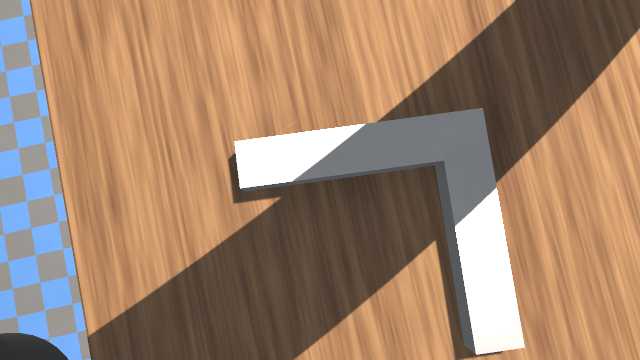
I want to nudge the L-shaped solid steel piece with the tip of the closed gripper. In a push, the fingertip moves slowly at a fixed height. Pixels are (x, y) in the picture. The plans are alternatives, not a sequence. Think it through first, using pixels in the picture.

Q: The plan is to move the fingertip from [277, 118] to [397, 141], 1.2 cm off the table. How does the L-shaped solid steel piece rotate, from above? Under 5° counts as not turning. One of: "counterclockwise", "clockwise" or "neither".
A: Center of mass: [410, 193]
Looking along the push, its line passes 2.6 cm left of the center of mass.
The fingertip meets that side 71° from head-on, so it slides along it, and the force ends up near the center of mass.
Answer: neither

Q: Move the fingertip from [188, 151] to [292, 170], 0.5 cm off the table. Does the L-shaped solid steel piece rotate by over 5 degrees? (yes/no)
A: Center of mass: [410, 193]
Looking along the push, its line passes 0.1 cm left of the center of mass.
That leaves almost no lever to turn it.
Answer: no

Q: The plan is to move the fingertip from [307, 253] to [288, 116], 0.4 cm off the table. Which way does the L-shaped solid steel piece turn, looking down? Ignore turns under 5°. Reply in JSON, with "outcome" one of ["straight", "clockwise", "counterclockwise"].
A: Center of mass: [410, 193]
Looking along the push, its line passes 5.8 cm left of the center of mass.
Pushing on the left turns it clockwise.
Answer: {"outcome": "clockwise"}

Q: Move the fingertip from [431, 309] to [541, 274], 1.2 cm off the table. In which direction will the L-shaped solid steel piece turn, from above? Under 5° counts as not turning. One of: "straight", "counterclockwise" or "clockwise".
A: Center of mass: [410, 193]
Looking along the push, its line passes 5.9 cm right of the center of mass.
Pushing on the right turns it counterclockwise.
Answer: counterclockwise

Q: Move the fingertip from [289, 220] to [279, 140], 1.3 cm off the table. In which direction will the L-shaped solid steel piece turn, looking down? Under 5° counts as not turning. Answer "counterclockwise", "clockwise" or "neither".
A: Center of mass: [410, 193]
Looking along the push, its line passes 6.5 cm left of the center of mass.
Pushing on the left turns it clockwise.
Answer: clockwise
